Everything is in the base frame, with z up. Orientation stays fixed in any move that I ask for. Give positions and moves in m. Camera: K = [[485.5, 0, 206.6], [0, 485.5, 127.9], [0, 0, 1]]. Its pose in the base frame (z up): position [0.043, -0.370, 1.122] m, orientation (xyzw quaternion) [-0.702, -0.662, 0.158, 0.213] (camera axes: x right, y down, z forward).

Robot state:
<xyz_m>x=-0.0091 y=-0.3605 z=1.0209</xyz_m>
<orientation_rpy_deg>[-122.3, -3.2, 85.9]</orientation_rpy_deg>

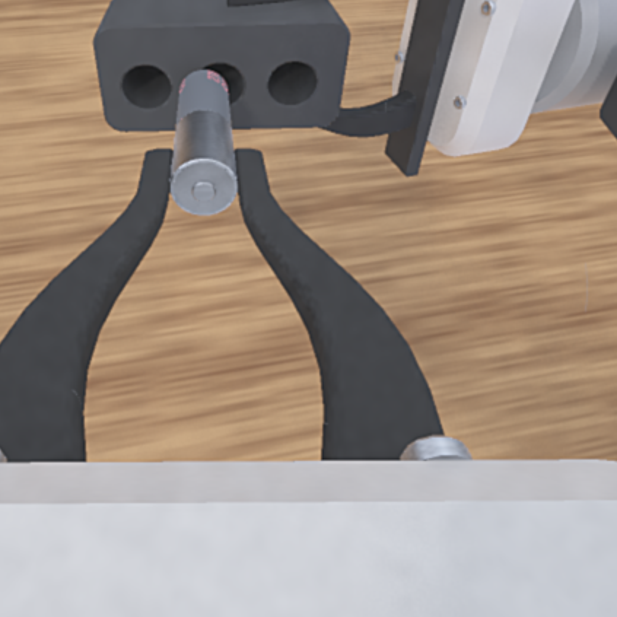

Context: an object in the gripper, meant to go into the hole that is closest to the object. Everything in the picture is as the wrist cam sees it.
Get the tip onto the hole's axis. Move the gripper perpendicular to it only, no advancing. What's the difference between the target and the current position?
x=0.0011 y=0.0050 z=-0.0013
